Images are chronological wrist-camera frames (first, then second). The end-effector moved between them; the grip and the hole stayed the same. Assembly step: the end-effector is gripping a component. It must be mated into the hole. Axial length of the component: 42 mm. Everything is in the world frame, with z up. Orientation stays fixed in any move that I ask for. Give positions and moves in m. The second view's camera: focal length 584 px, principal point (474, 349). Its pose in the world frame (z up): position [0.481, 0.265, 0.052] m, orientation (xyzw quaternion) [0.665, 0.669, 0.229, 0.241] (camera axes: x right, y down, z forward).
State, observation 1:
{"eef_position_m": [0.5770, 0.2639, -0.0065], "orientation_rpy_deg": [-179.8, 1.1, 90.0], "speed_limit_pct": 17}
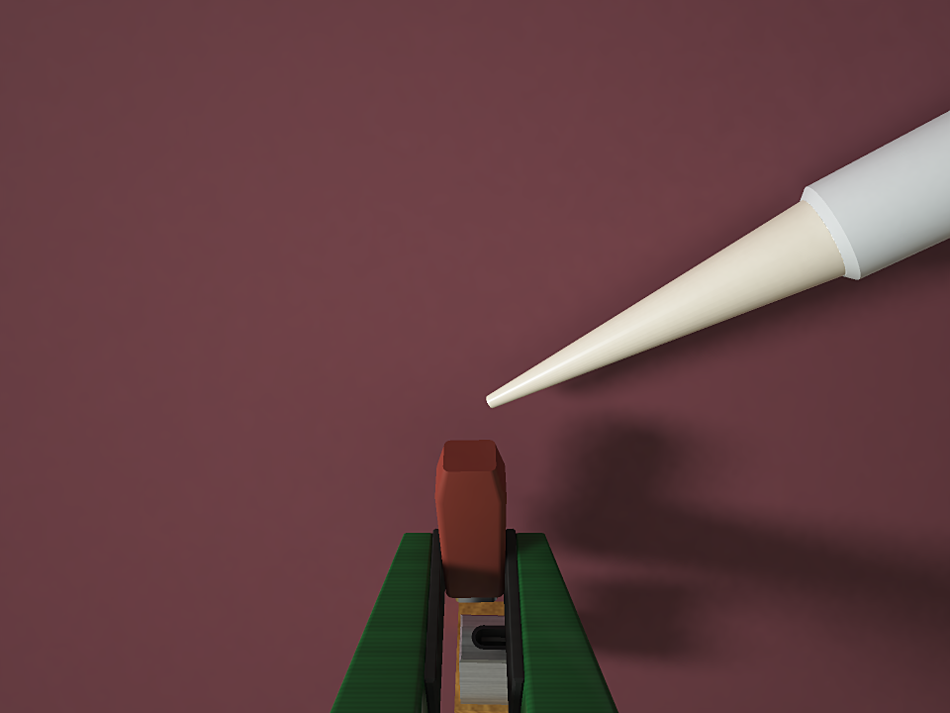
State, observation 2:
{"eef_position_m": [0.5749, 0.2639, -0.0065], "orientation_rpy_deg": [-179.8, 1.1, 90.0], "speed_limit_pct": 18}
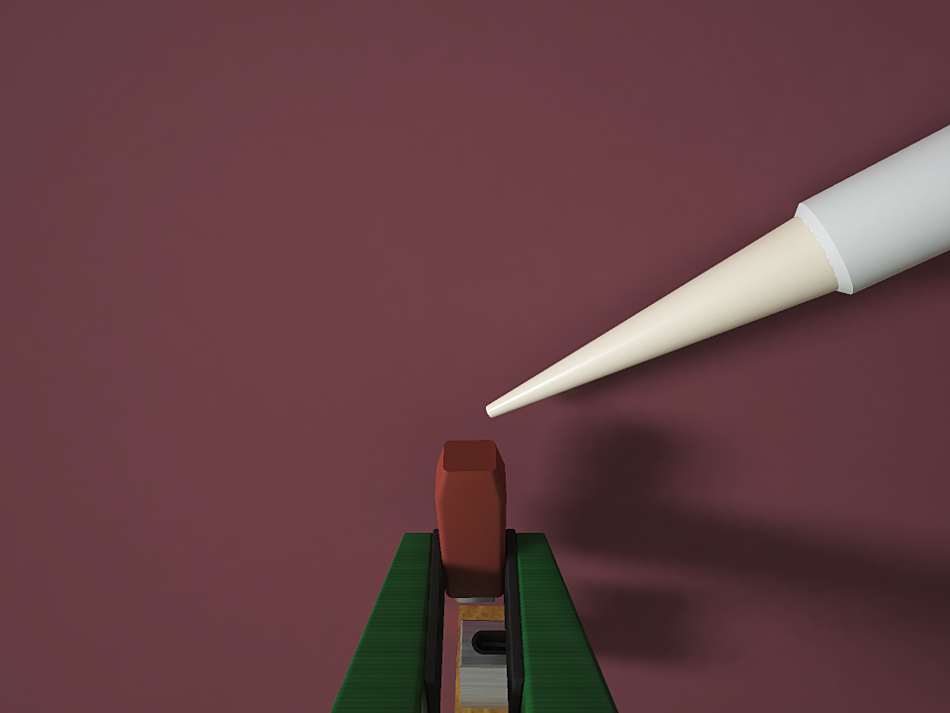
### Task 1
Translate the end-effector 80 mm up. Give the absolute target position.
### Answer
[0.5749, 0.2639, 0.0735]
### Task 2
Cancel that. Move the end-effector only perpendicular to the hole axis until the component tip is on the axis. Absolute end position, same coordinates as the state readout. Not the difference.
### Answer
[0.5749, 0.2683, -0.0024]
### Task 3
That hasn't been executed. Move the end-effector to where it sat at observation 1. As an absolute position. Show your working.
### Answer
Now at [0.5749, 0.2639, -0.0065]
Move by [0.0021, 0.0000, 0.0000]
x: 0.5749 + 0.0021 = 0.5770
y: 0.2639 + 0.0000 = 0.2639
z: -0.0065 + 0.0000 = -0.0065
Answer: [0.5770, 0.2639, -0.0065]
